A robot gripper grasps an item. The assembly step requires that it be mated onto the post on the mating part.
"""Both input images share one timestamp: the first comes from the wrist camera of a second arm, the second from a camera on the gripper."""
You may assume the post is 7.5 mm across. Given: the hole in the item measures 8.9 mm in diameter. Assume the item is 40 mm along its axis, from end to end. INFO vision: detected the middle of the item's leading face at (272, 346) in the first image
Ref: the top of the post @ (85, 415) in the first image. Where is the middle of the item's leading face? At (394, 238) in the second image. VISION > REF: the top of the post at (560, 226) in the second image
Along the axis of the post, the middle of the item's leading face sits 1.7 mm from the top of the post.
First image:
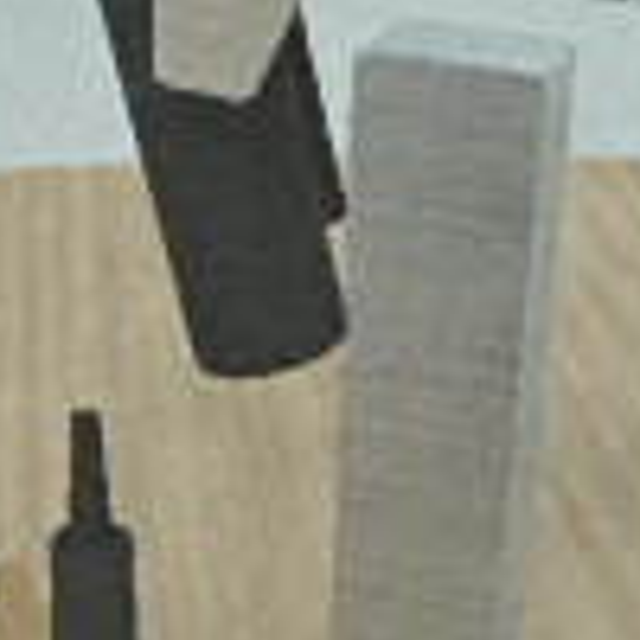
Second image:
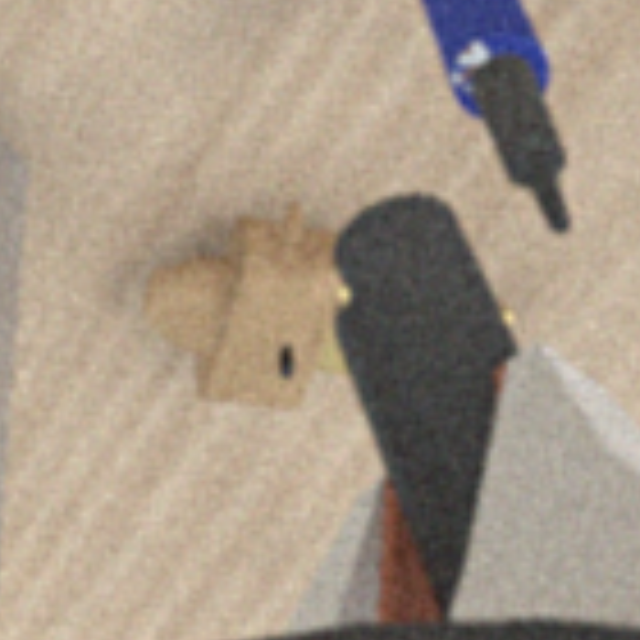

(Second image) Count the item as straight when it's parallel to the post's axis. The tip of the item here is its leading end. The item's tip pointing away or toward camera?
toward
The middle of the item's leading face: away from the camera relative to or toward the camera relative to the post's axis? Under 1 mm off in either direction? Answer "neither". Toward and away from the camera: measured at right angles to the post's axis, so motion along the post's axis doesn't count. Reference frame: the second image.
Toward
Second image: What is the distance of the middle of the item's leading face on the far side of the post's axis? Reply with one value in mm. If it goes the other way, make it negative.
-6
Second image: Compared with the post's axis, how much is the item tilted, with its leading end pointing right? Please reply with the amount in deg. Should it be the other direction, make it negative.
-6
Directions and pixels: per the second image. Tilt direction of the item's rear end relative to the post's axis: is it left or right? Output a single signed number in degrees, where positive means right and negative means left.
+6
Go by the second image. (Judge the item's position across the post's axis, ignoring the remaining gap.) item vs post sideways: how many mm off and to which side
16 mm, left
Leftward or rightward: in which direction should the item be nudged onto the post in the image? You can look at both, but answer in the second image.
Rightward
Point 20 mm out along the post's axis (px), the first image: (78, 167)
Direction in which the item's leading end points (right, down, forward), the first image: [0.21, 0.82, 0.54]
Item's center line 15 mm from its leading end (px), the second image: (446, 356)
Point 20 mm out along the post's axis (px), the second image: (614, 359)
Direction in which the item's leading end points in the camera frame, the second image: [-0.30, -0.72, 0.62]
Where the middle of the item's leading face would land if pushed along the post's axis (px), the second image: (391, 227)
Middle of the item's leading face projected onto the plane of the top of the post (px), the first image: (272, 365)
